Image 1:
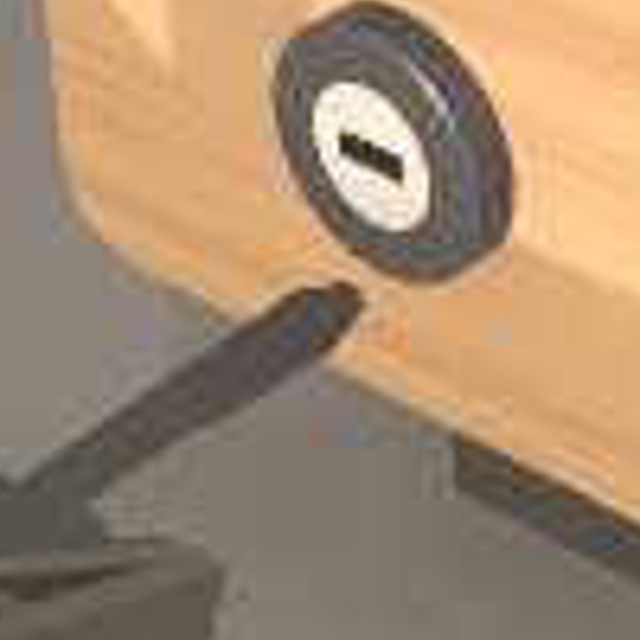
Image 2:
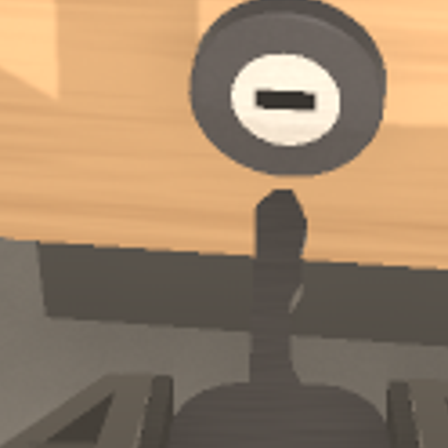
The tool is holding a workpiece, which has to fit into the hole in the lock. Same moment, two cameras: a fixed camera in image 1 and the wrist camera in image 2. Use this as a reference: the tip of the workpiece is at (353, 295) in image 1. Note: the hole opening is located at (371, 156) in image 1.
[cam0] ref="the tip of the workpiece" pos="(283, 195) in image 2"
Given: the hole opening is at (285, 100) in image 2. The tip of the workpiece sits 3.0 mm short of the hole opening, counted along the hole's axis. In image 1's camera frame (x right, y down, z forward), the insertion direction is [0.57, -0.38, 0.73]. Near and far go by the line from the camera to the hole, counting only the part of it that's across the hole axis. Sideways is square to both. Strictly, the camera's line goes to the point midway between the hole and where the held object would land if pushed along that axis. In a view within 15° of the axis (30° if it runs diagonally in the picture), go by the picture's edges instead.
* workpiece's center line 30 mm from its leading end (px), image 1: (74, 489)
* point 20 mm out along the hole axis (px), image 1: (168, 268)
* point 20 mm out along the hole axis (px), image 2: (264, 209)
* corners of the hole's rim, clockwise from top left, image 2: (254, 88), (316, 92), (316, 111), (254, 107)
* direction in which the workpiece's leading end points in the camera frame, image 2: [0.03, -0.67, 0.74]
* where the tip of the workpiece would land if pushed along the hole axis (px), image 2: (286, 179)
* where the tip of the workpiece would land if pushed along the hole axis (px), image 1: (382, 278)
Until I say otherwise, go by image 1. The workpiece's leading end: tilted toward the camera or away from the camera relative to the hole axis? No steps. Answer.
away
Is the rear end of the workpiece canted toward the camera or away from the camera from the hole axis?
toward
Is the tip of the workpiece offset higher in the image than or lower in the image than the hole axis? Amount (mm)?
lower, 9 mm
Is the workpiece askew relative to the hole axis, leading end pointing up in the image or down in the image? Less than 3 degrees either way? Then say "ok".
up
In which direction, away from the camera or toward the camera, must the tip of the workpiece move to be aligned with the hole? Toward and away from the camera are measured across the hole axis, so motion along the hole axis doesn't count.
toward
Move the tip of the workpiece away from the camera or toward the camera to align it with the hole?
toward
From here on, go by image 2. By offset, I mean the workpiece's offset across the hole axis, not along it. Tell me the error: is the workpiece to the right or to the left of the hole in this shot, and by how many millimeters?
To the right, 2 millimeters
